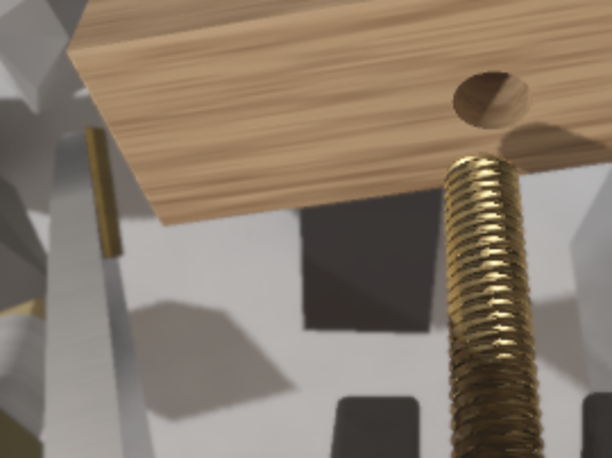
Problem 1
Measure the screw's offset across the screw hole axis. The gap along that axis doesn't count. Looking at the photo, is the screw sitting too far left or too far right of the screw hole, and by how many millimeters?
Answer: Too far left, 2.2 mm
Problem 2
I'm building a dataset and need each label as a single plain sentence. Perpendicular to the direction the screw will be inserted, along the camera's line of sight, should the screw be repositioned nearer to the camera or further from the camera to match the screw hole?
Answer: It should be repositioned nearer to the camera.
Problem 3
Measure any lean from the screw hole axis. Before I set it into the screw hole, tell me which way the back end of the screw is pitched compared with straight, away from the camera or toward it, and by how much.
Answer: Away from the camera by 5°
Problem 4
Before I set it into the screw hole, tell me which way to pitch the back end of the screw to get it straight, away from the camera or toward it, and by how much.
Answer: Toward the camera by 5°
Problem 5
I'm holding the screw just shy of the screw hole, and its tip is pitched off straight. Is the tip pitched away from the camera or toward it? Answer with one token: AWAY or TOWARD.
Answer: TOWARD
